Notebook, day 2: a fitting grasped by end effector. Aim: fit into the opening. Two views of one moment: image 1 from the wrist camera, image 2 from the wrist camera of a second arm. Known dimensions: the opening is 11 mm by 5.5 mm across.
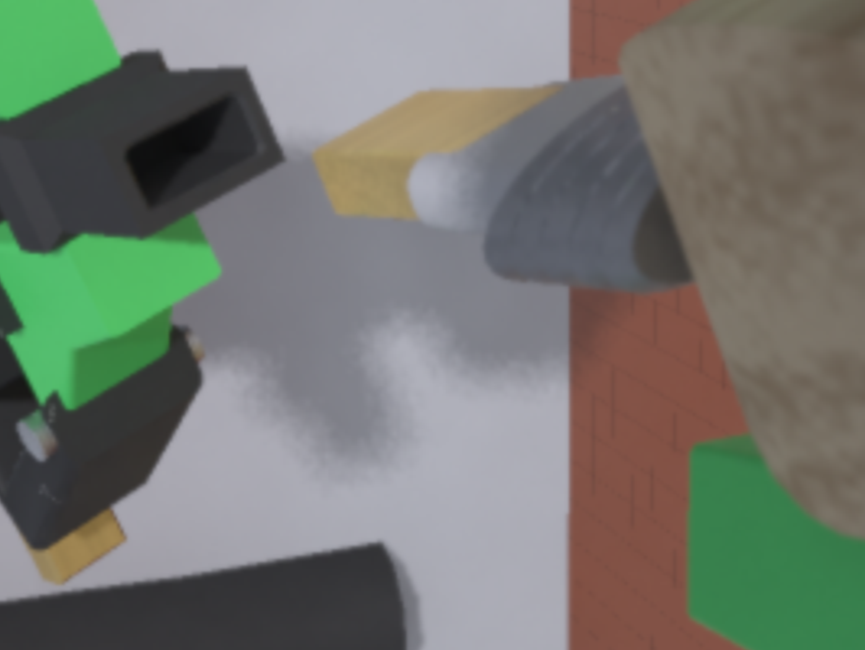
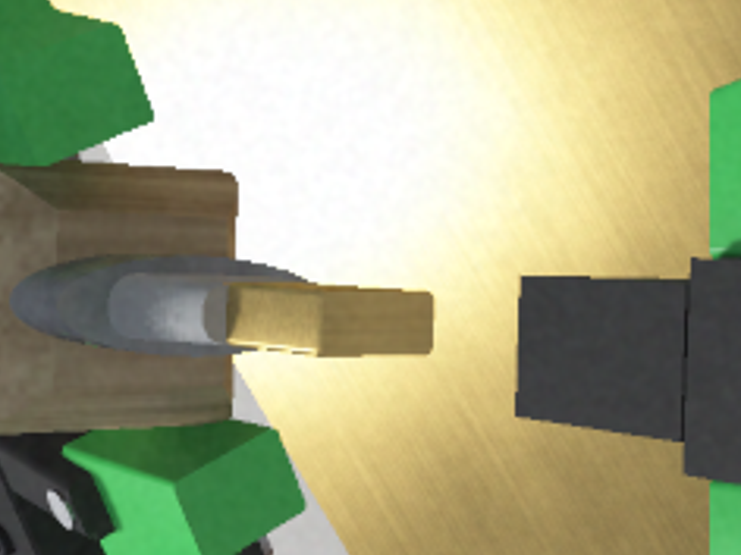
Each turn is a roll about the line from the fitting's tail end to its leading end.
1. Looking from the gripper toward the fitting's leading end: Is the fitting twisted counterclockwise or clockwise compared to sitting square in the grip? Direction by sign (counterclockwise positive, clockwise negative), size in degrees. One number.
25
